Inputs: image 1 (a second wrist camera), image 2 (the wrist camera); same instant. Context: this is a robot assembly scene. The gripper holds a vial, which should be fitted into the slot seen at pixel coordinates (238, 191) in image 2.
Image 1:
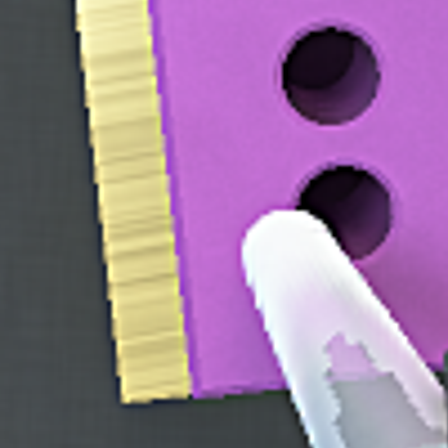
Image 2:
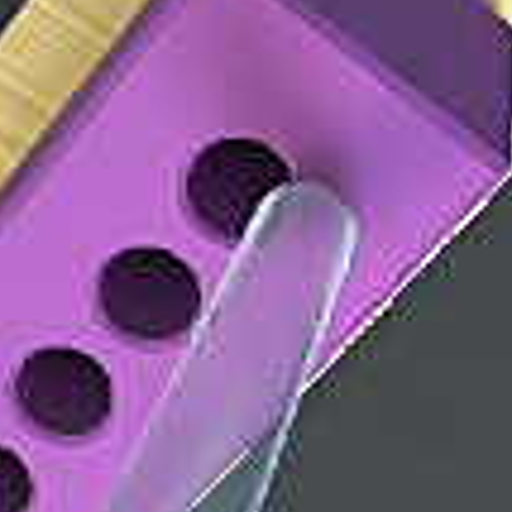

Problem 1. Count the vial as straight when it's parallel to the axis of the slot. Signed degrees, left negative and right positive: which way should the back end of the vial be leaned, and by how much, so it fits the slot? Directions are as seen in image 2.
+3°
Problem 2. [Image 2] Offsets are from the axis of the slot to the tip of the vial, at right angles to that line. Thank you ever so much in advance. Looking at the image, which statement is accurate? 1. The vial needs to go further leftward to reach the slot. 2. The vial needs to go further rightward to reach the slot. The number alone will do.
1
